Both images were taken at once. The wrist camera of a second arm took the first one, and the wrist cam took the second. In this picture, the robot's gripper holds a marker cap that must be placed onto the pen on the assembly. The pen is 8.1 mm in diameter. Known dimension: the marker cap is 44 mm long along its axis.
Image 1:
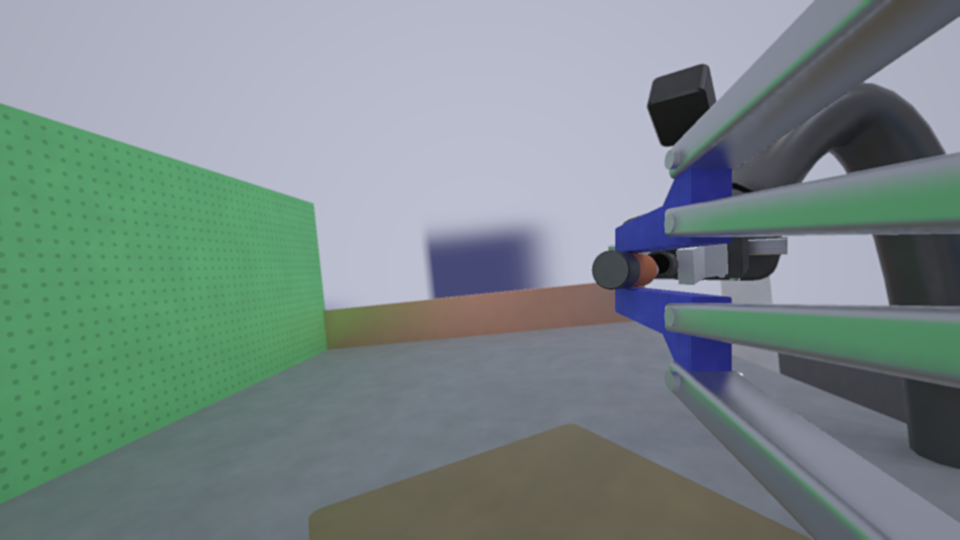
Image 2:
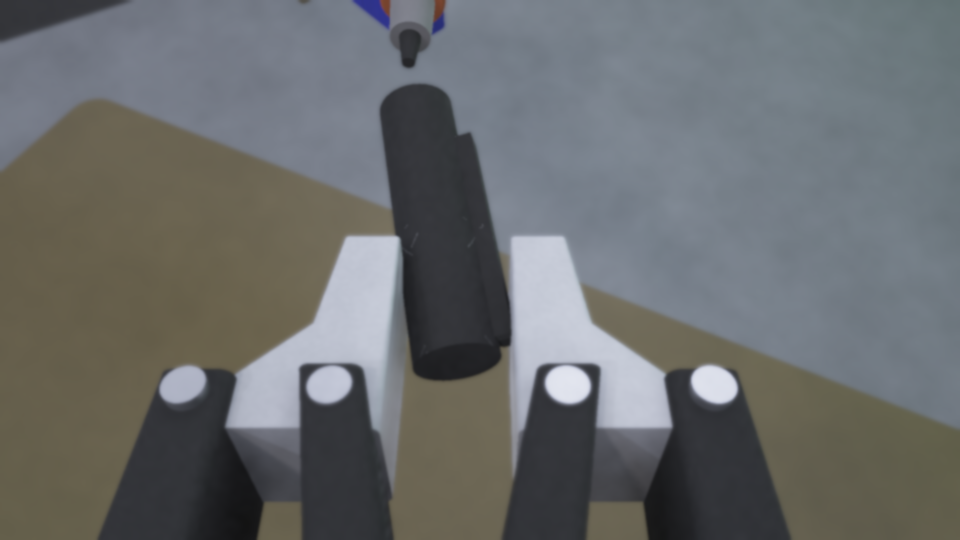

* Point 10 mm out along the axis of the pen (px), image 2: (405, 106)
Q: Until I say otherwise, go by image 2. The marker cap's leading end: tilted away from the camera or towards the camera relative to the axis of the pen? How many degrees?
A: Away, 1°
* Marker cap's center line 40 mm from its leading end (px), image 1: (667, 264)
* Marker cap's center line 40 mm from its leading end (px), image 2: (452, 332)
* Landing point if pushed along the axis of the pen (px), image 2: (419, 51)
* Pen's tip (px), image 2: (408, 63)
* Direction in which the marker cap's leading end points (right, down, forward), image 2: [-0.17, -0.85, 0.50]
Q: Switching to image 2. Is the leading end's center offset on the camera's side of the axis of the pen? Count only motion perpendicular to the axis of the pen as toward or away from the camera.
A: Yes
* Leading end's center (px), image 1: (657, 264)
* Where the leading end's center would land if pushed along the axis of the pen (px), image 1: (647, 263)
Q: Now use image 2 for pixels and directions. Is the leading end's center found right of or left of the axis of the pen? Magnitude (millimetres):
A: Right, 2 mm
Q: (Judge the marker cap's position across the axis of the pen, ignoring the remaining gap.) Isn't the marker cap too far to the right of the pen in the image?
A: Yes
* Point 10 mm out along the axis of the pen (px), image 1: (660, 269)
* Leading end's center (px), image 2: (415, 109)
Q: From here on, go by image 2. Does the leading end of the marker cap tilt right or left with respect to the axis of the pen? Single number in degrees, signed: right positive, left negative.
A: -9
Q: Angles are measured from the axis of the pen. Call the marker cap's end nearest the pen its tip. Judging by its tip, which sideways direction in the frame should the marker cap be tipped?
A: Right
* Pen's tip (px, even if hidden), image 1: (653, 269)
